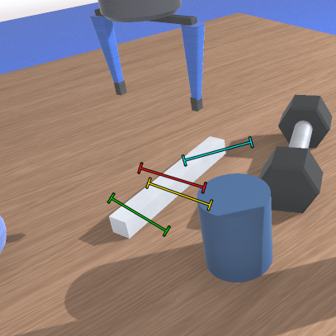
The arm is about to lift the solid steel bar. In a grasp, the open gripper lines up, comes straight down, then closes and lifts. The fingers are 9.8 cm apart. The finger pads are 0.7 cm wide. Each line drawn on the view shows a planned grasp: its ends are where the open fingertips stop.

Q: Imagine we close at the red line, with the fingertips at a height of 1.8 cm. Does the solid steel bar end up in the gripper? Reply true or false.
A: true
